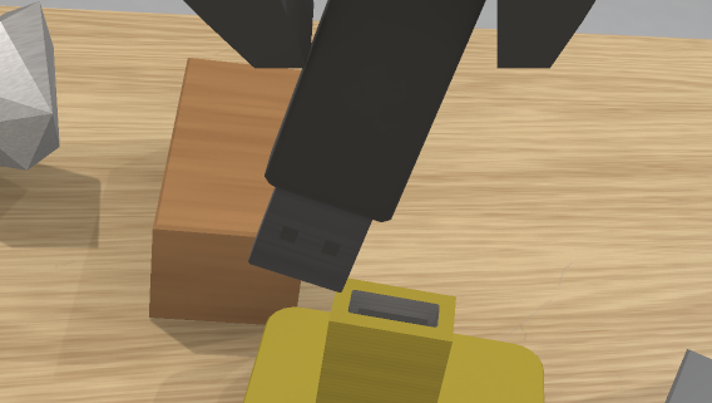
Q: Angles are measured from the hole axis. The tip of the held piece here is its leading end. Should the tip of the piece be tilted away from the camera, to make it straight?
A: Yes
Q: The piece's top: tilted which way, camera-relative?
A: Away from the camera.
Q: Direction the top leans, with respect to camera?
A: Away from the camera.
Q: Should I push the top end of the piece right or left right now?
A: Left
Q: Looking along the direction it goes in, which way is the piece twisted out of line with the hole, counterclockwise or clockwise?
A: It's twisted 2.4° counterclockwise out of line.
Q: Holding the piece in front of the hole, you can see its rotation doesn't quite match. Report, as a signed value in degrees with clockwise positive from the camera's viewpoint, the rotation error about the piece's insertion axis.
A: -2.4 degrees
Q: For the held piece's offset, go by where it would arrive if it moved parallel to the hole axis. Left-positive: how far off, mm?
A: 13.3 mm
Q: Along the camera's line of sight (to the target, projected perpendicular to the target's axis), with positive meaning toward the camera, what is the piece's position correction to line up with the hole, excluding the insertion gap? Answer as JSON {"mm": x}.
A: {"mm": -8.0}
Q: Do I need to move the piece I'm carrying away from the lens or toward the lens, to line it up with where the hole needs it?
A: I need to move it away from the lens.
